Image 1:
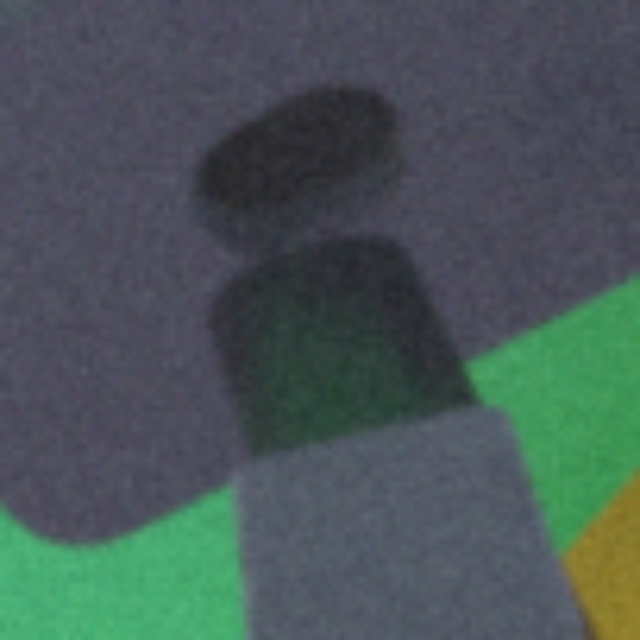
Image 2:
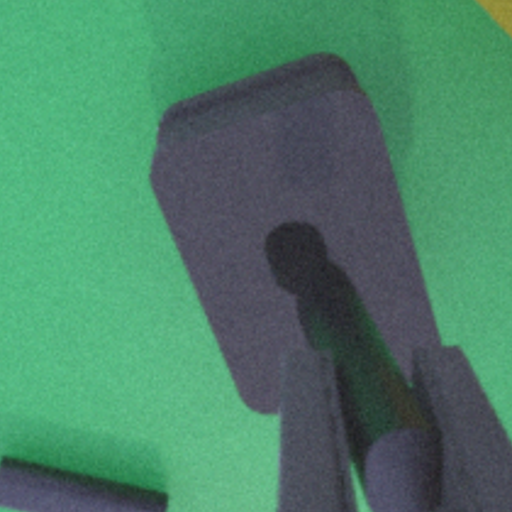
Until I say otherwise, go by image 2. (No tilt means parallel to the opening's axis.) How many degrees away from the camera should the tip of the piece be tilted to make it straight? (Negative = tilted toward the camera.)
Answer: -4°

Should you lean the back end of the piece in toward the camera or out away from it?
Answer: away

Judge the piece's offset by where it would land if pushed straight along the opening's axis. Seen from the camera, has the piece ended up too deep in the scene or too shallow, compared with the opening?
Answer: Too deep

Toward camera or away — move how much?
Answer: 2.3 mm toward the camera.

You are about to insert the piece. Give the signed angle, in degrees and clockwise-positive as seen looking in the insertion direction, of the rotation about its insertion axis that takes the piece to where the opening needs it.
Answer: -15°

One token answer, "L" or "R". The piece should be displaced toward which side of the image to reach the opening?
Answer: L

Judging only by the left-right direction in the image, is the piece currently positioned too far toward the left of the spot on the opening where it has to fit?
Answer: No

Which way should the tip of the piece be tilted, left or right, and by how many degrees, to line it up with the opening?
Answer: Right, 6 degrees
